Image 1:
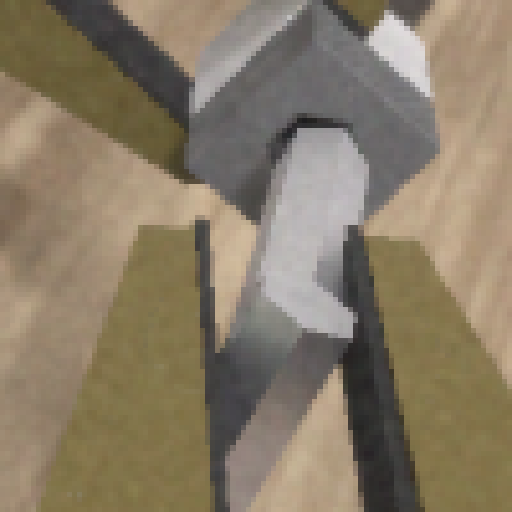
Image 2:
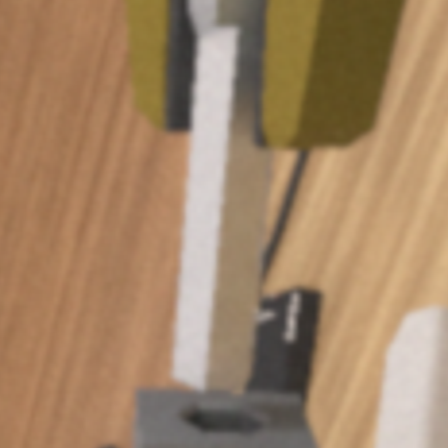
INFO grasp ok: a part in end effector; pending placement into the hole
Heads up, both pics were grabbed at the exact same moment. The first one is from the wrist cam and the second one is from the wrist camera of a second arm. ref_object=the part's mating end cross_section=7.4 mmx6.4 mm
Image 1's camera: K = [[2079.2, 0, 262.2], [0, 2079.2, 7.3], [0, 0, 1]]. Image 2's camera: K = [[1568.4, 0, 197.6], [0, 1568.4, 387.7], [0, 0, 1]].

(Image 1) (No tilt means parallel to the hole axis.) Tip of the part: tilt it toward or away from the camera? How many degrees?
Toward, 5°
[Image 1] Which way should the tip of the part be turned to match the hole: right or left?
Left
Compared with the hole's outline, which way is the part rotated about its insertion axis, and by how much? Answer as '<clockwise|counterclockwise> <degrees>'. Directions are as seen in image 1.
counterclockwise 15
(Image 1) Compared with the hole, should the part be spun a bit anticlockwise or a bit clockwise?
clockwise
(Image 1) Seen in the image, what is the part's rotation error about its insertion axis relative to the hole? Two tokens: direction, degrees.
anticlockwise 15
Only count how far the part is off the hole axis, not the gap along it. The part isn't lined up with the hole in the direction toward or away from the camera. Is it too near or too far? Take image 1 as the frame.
Too near
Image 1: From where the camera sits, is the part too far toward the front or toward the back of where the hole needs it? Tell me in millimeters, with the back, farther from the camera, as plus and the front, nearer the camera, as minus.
-1 mm
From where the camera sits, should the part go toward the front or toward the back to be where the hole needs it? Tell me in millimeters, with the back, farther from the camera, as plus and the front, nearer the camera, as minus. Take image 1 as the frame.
+1 mm
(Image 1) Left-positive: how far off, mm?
-1 mm
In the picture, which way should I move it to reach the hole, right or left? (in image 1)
left
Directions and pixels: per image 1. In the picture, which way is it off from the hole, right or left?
right
